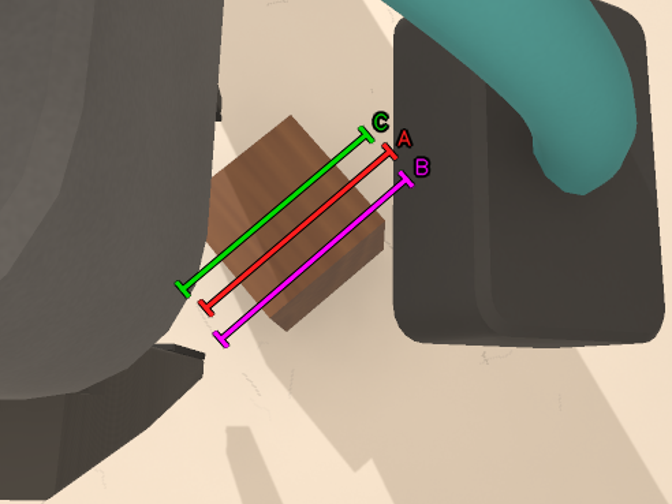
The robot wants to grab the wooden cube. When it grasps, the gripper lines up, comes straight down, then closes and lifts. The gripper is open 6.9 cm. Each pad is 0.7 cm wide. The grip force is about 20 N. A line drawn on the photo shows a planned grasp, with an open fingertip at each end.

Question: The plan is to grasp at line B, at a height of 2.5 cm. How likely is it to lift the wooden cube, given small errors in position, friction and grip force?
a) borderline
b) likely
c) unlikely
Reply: b
